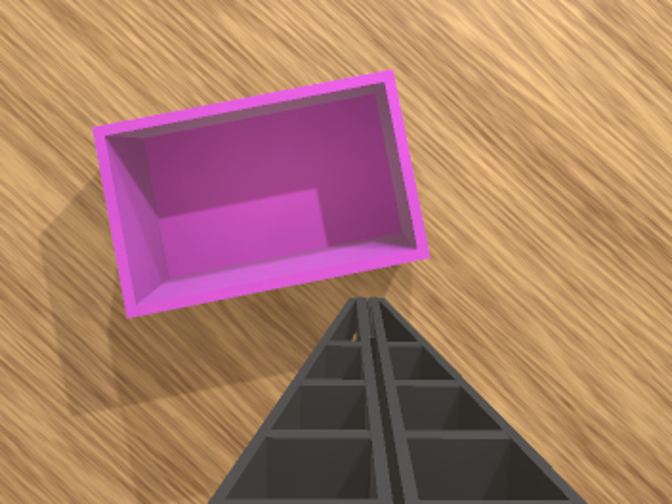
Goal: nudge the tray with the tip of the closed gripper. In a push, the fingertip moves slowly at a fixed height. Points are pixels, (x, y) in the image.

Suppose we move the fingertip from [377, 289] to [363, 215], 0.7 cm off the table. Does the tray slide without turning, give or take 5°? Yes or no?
No
